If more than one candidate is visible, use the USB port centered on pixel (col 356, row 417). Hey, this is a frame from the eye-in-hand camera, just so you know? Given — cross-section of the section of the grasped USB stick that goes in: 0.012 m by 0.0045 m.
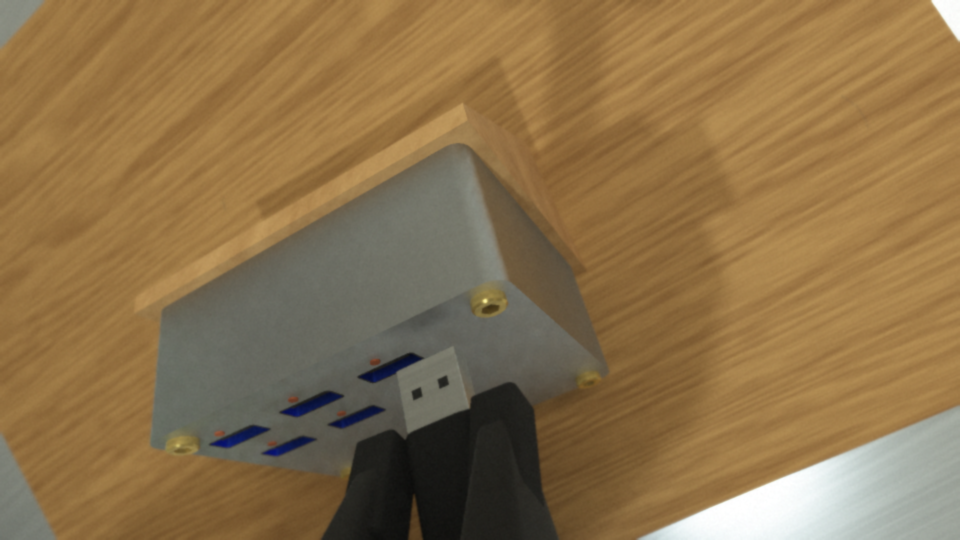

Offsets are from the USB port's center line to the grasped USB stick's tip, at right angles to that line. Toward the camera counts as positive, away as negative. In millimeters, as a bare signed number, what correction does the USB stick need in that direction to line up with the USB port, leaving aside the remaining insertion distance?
-35
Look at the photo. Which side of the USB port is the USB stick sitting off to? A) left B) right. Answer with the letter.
B
